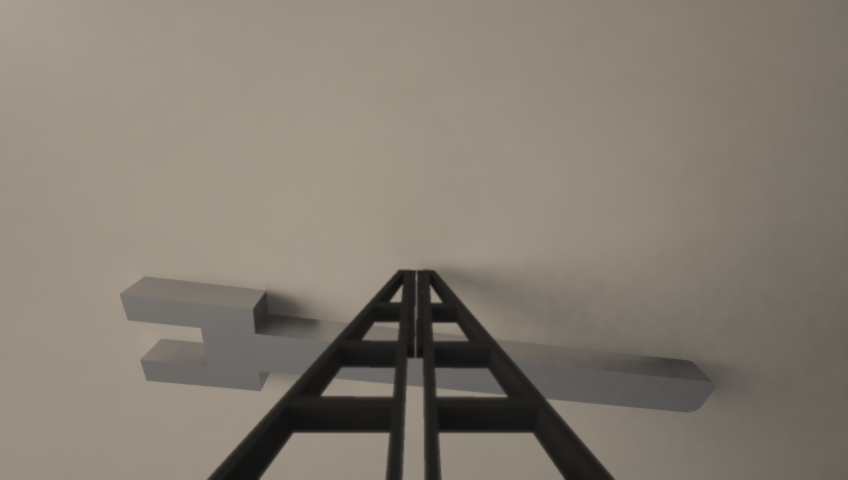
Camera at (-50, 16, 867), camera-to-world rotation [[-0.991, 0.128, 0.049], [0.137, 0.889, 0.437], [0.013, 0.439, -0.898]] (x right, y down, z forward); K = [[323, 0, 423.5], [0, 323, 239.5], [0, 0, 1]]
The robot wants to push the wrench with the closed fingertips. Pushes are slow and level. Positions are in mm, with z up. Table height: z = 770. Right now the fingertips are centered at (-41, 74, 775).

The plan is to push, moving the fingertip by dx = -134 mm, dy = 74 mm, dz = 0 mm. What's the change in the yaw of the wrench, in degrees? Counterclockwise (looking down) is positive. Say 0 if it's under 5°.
0
